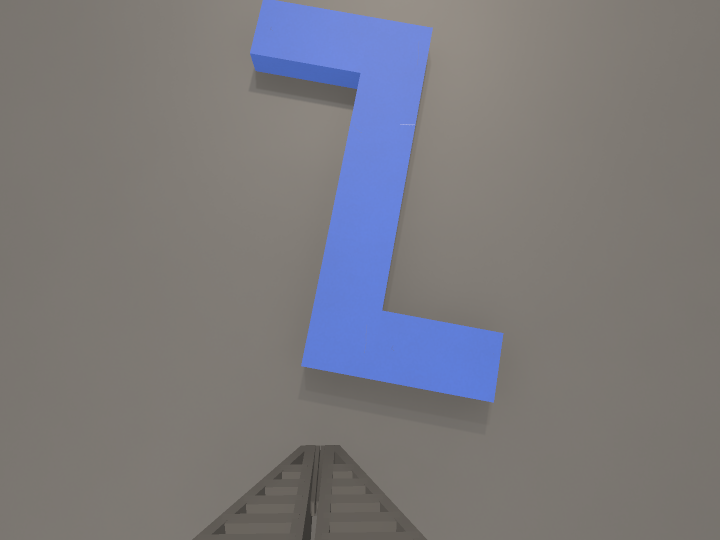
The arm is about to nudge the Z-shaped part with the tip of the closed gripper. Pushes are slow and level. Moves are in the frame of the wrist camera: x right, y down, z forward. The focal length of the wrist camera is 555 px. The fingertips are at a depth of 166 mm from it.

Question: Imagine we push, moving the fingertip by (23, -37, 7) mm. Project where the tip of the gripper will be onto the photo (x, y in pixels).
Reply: (396, 325)

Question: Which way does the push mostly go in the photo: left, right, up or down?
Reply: up

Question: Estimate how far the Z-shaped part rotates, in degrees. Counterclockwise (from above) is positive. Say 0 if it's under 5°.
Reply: 9
